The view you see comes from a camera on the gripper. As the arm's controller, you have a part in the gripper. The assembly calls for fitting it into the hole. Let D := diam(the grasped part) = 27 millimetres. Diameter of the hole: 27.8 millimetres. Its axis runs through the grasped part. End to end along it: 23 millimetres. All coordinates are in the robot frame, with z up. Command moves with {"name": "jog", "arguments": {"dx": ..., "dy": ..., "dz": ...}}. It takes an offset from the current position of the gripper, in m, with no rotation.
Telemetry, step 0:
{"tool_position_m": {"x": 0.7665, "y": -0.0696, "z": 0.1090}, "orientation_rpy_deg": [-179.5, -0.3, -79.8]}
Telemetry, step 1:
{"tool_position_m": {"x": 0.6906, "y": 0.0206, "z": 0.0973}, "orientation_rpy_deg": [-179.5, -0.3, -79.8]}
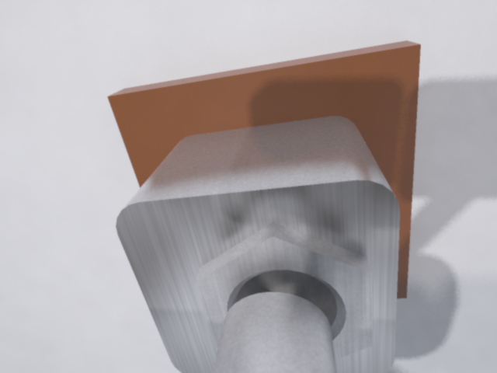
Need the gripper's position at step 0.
{"x": 0.7665, "y": -0.0696, "z": 0.1090}

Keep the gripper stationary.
{"name": "jog", "arguments": {"dx": 0.0000, "dy": 0.0000, "dz": 0.0000}}

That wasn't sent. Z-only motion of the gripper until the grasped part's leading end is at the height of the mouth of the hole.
{"name": "jog", "arguments": {"dx": 0.0000, "dy": 0.0000, "dz": -0.0066}}
